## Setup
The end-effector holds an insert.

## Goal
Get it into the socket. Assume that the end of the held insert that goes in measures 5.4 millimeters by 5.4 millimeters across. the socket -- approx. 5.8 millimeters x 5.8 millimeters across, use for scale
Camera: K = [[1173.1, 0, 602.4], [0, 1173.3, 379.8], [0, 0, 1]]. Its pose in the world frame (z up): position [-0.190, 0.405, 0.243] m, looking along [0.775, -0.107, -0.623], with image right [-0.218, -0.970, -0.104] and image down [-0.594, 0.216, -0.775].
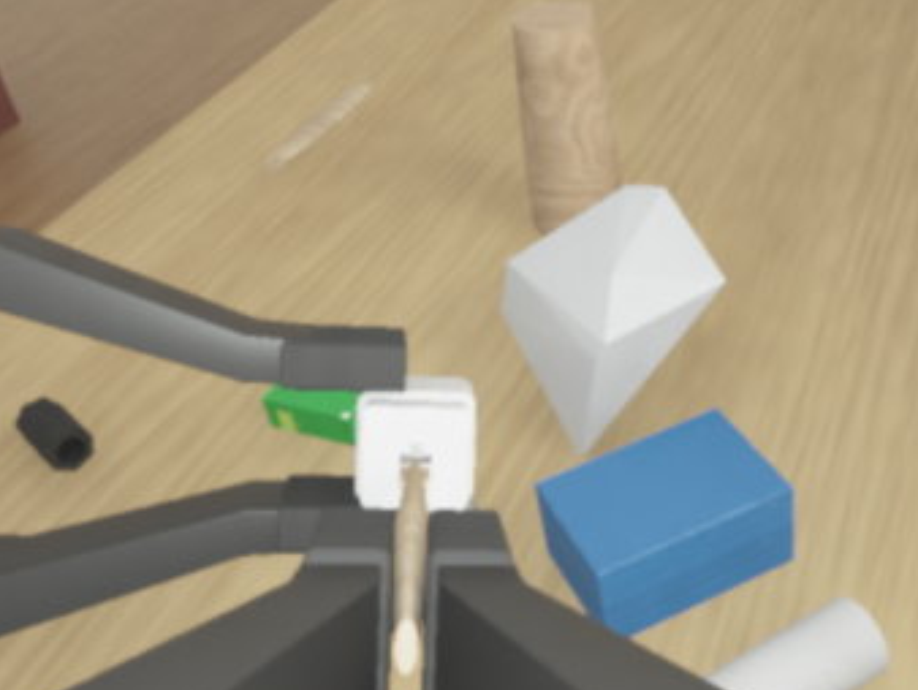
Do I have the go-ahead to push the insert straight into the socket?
Yes. It's lined up and straight, so guide it straight in.
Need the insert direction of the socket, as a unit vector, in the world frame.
[0.89, 0.00, -0.45]
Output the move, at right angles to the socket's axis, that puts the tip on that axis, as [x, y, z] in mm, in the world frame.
[0.0, 0.0, 0.0]
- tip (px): [415, 471]
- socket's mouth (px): [415, 458]
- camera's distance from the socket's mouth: 22.1 cm
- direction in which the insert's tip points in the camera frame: [-0.14, -0.19, 0.97]
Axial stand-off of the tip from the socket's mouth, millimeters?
Can't tell exactly from nearly end-on: roughly 0 to 18 mm. A side view would settle it.
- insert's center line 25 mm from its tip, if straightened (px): [413, 512]
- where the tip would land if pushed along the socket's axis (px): [415, 458]
